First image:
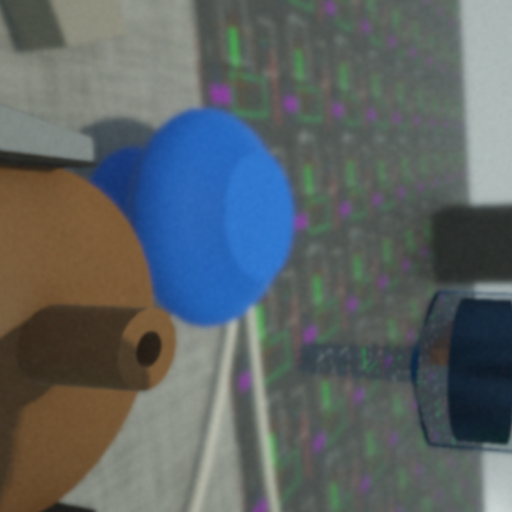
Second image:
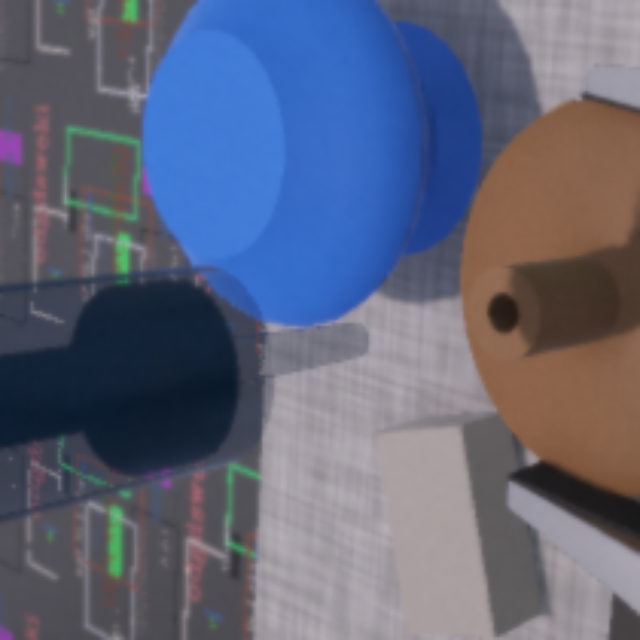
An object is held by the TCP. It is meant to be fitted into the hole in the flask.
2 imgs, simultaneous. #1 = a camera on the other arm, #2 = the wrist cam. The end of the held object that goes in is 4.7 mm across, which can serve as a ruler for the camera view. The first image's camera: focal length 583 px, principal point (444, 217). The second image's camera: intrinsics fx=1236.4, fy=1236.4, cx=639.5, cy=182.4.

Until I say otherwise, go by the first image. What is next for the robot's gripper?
It's lined up and straight, so guide it straight in.
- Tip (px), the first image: (302, 358)
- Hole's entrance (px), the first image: (149, 349)
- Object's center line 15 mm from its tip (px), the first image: (409, 364)
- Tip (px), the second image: (357, 339)
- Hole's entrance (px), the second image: (503, 313)
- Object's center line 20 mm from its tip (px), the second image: (198, 367)
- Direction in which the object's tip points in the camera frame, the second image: [0.57, -0.03, 0.82]
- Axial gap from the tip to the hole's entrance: 24.1 mm
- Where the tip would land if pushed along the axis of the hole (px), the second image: (504, 314)
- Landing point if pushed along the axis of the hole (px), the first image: (148, 349)

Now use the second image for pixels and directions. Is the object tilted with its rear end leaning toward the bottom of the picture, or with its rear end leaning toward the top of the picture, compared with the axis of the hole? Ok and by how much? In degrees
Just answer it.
0 deg

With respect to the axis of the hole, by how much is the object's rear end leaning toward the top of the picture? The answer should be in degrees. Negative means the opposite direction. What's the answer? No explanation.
0
